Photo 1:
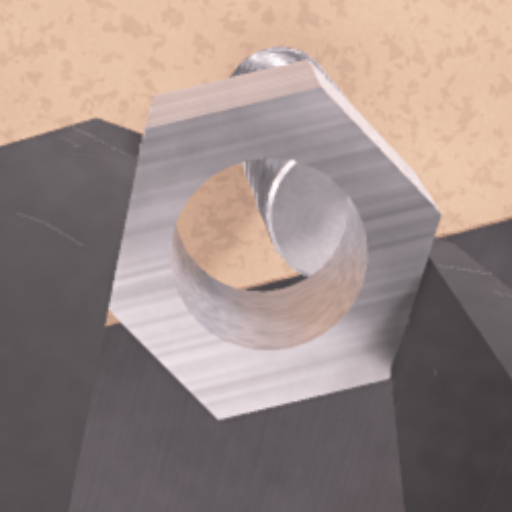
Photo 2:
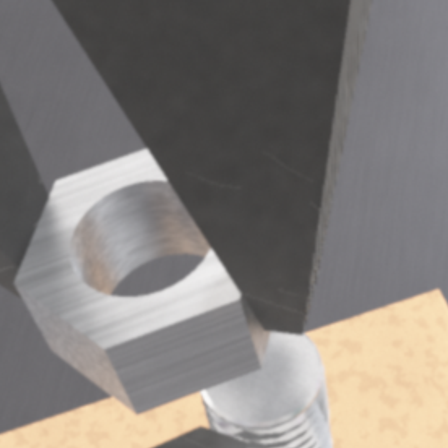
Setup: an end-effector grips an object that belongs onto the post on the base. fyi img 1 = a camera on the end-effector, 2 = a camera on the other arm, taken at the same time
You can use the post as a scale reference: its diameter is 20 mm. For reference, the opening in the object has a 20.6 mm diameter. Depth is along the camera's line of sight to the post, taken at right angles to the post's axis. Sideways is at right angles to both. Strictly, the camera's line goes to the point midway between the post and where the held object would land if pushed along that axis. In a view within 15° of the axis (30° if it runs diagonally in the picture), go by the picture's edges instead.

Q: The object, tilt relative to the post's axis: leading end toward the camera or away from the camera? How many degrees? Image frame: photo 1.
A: away, 4 deg
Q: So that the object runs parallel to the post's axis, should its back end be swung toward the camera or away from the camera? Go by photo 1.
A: away
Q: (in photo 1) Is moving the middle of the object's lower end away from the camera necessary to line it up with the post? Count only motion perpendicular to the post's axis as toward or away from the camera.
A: yes
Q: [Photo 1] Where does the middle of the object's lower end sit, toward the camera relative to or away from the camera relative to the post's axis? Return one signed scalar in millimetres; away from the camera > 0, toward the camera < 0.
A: -9.6
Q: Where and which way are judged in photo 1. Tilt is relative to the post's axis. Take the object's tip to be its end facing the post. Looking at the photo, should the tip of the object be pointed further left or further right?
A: It should be pointed further left.
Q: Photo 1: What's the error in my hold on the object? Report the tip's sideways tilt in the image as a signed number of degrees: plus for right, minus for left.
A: 3°
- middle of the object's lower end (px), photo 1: (261,207)
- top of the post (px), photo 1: (340,212)
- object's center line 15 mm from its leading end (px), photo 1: (268,248)
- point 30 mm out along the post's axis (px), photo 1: (393,308)
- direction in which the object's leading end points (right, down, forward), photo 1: [-0.03, -0.09, 1.00]
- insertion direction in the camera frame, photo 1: [-0.11, -0.12, 0.99]
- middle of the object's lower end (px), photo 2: (170,308)
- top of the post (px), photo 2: (260,369)
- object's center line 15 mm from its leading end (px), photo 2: (145,245)
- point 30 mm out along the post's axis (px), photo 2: (238,253)
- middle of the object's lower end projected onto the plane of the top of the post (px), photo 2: (182,350)
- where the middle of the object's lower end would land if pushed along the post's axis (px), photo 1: (250,176)
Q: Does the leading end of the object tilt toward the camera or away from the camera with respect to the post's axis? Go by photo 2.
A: toward
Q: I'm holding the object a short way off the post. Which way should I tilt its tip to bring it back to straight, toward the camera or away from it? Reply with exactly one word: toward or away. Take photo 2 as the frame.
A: away
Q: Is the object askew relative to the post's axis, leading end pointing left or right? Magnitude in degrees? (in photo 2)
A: right, 4 deg
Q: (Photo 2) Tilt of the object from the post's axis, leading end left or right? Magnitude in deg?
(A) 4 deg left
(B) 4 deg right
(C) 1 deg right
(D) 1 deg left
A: B
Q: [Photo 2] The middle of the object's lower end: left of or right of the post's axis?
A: left
